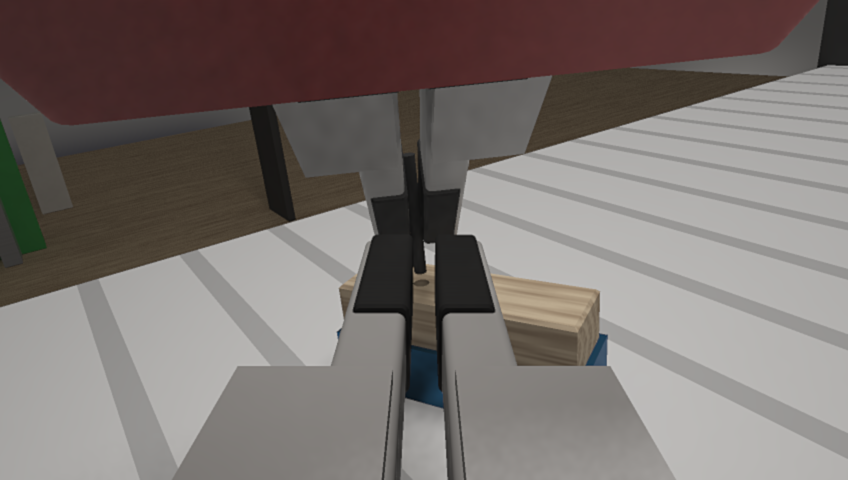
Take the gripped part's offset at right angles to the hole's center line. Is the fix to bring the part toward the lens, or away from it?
Away from the lens, 1 mm.
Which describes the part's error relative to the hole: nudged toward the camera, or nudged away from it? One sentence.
It's nudged toward the camera.
